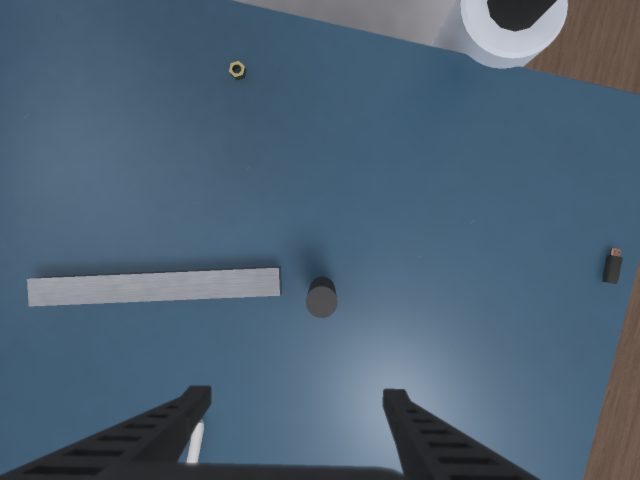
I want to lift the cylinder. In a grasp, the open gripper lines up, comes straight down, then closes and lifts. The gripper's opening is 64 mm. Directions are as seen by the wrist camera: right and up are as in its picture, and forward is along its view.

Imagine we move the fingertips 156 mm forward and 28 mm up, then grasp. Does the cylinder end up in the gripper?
No

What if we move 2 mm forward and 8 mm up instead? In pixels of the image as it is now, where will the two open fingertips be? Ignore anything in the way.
(213, 371) and (381, 374)
